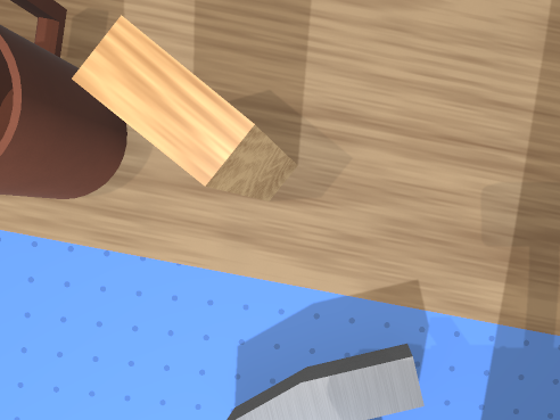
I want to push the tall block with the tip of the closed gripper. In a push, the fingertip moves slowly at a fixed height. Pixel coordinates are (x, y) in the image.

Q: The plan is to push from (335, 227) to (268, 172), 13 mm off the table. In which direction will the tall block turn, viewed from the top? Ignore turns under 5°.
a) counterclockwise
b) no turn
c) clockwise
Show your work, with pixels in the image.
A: In the image, it goes mostly left.
The center of mass is at (215, 133). Projected to the push's height, it's at (240, 149).
The push's line passes through the center of mass.
Pushing left, through the center of mass, slides it with almost no turn.
Answer: b
